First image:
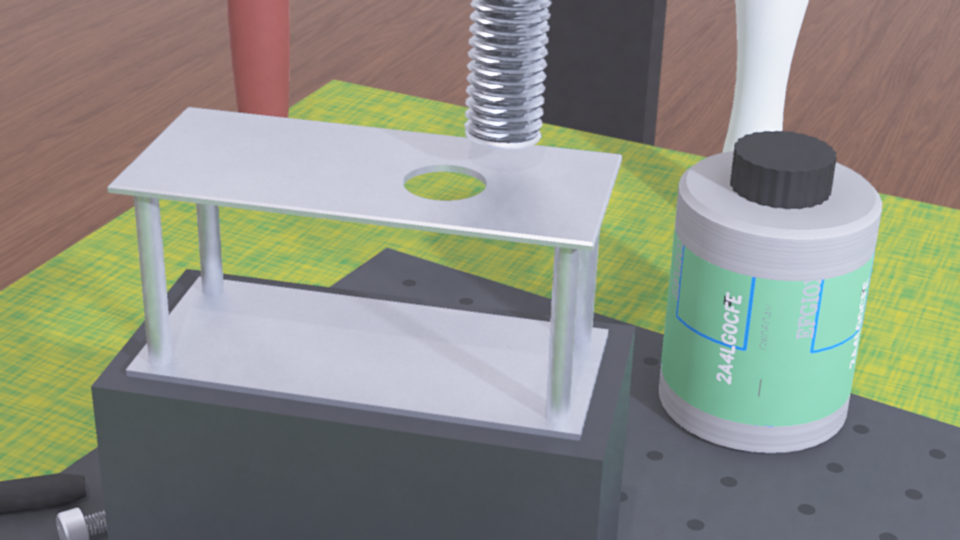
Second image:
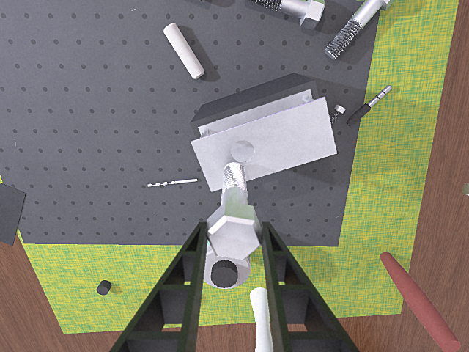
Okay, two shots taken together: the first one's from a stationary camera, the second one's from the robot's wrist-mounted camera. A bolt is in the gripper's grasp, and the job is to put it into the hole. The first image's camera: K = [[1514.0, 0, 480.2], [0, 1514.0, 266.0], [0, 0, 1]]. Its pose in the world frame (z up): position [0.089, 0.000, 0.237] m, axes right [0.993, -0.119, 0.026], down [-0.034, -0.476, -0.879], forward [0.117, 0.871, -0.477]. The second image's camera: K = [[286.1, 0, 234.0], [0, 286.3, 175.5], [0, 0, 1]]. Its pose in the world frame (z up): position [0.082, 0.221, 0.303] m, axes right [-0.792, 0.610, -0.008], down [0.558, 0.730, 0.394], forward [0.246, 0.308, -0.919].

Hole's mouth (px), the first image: (444, 182)
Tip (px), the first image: (502, 137)
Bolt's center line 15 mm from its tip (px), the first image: (506, 66)
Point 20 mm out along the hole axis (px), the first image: (446, 90)
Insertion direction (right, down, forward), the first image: [-0.03, 0.88, 0.48]
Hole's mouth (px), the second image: (242, 151)
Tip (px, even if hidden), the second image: (234, 171)
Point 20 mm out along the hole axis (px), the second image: (243, 161)
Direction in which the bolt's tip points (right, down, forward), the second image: [0.00, -0.45, 0.89]
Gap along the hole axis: 6.8 mm
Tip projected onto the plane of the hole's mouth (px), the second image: (234, 168)
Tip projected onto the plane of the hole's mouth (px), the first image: (501, 167)

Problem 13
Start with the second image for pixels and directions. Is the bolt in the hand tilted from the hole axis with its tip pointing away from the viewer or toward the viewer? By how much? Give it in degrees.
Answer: 4° toward

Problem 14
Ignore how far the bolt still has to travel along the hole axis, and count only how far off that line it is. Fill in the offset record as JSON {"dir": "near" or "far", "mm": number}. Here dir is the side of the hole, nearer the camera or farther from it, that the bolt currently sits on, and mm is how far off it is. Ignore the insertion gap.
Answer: {"dir": "far", "mm": 12.7}

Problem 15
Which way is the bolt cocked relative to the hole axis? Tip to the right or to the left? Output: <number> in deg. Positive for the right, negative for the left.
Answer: 0
